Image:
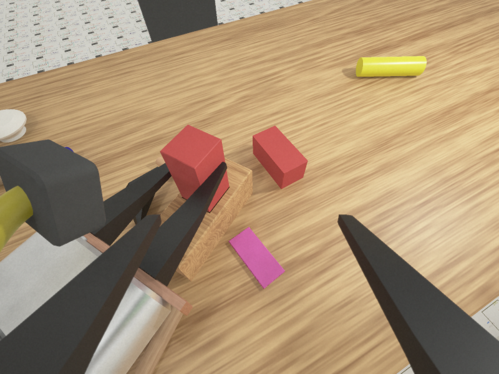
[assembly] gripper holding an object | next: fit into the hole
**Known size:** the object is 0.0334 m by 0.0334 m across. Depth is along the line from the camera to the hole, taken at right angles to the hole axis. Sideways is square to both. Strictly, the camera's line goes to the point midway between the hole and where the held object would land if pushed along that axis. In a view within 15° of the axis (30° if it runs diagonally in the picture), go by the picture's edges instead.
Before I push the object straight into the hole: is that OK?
Yes. It's lined up and straight, so slide it straight in.
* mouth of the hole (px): (205, 192)
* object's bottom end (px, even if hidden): (206, 191)
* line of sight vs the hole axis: 33°
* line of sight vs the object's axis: 34°
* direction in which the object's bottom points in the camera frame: [0.02, 0.55, 0.84]
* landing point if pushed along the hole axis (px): (206, 192)
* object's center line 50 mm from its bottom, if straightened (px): (195, 160)
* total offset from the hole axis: 0 mm
